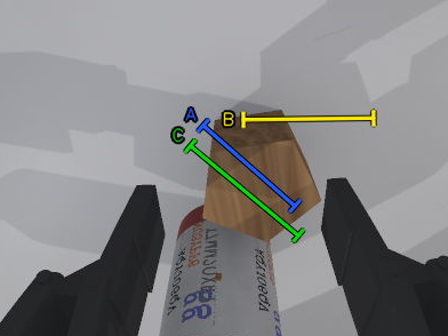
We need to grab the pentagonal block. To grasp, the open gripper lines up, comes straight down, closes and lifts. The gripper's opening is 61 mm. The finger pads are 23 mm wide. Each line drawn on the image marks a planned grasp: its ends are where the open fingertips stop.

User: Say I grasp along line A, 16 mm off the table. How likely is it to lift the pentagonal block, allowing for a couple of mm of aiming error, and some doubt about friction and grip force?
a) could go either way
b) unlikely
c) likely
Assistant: c
